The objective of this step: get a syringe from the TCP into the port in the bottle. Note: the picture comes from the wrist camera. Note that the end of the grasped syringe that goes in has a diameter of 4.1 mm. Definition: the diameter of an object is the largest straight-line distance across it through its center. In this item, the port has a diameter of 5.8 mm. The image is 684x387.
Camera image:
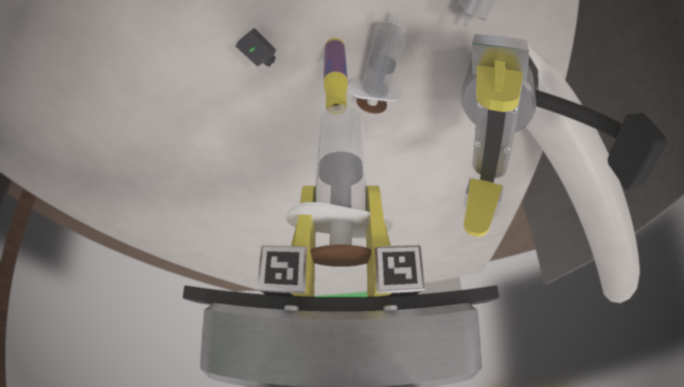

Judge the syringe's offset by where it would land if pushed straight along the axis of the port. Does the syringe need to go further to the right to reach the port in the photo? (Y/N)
N

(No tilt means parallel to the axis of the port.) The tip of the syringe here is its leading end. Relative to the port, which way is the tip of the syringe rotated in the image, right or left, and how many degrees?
Right, 2 degrees

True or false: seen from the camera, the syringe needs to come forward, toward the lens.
False
